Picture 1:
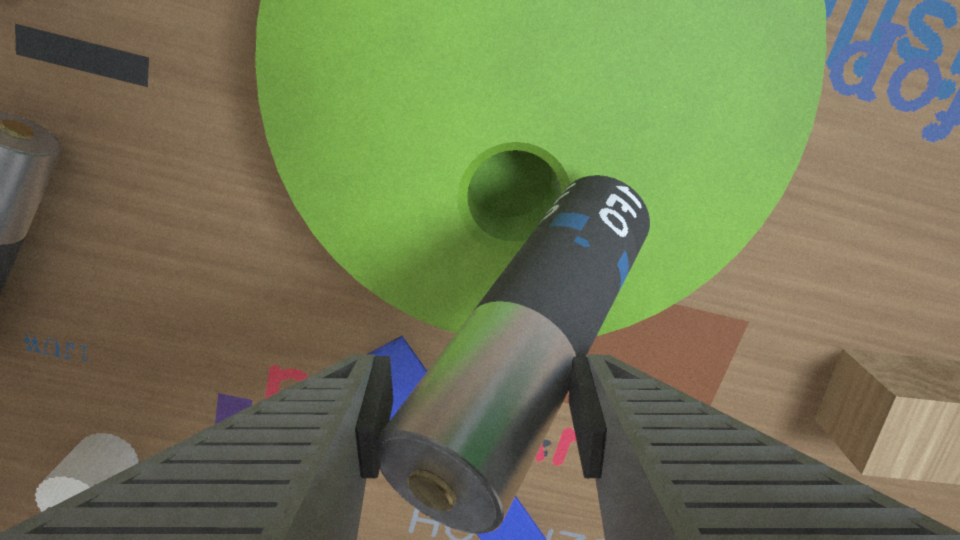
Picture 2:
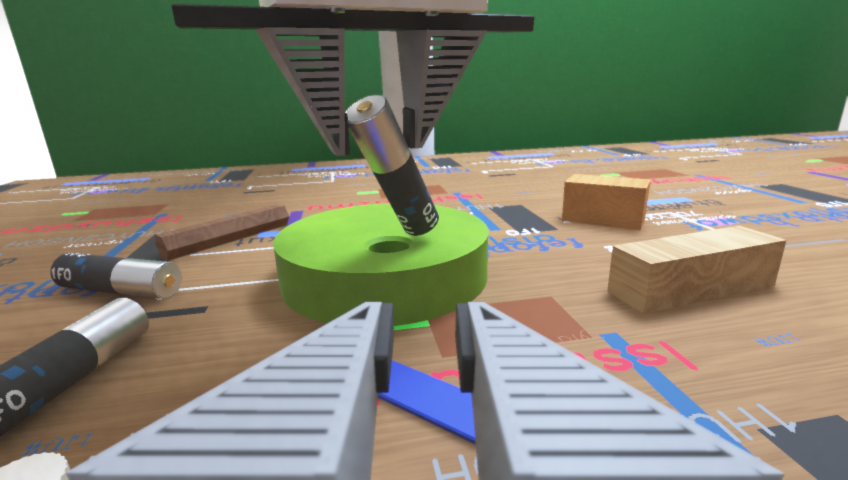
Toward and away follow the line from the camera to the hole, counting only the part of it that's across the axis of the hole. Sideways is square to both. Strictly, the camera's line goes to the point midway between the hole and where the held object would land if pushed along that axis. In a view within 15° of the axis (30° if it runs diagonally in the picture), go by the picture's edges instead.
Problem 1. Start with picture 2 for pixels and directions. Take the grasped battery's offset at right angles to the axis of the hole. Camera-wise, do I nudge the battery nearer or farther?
nearer
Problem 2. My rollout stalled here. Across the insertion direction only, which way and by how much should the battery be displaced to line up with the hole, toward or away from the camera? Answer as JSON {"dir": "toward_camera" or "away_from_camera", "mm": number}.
{"dir": "toward_camera", "mm": 5}
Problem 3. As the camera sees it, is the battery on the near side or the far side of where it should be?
the far side
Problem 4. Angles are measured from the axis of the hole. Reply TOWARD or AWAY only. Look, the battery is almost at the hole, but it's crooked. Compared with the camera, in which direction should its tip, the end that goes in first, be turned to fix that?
TOWARD
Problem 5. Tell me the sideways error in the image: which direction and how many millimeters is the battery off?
Right, 16 mm
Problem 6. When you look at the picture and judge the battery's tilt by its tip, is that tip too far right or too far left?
The tip is too far right.
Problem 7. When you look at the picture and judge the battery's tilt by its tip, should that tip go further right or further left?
The tip should go further left.
